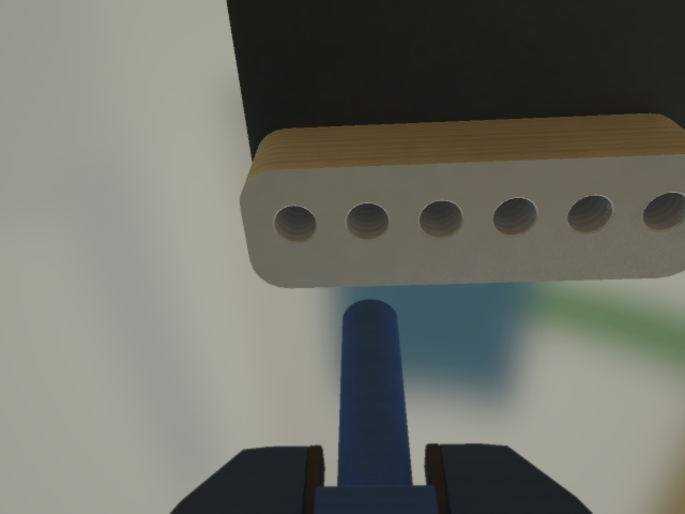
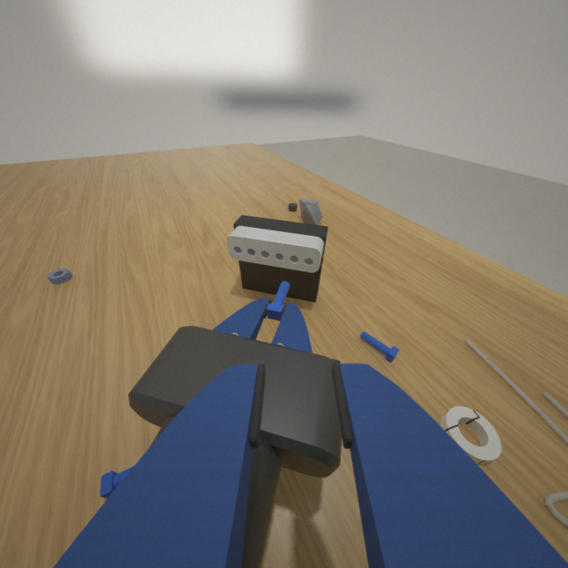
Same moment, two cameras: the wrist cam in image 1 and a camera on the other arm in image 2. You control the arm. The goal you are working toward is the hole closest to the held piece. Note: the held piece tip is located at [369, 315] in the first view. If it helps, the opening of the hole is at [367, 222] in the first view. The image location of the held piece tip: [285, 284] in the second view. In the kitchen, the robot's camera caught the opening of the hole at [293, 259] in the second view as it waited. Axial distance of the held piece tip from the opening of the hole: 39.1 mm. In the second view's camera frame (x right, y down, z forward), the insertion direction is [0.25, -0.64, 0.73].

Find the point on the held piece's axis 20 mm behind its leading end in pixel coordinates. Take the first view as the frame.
[372, 406]
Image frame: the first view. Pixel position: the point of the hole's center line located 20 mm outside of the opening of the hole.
[369, 272]
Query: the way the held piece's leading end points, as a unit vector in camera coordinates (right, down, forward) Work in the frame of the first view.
[0.02, -0.57, 0.82]
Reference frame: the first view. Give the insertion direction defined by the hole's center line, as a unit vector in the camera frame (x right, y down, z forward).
[0.02, -0.57, 0.82]
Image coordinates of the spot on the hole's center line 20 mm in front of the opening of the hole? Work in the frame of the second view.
[289, 269]
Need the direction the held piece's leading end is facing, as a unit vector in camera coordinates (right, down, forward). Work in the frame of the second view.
[0.25, -0.64, 0.73]
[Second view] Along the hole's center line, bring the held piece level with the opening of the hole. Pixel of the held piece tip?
[293, 262]
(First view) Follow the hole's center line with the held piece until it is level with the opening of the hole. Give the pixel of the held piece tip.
[366, 206]
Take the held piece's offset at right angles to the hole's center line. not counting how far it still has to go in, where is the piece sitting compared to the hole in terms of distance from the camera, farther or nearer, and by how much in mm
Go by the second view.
farther, 4 mm
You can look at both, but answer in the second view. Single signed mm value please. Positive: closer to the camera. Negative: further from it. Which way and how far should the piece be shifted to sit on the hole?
4
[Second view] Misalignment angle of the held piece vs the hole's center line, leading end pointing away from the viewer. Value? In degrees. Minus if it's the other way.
0.0
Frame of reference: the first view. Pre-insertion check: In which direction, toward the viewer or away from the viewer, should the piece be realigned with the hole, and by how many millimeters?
Away from the viewer, 5 mm
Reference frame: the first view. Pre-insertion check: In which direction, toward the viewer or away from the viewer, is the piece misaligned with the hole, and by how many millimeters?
Toward the viewer, 5 mm
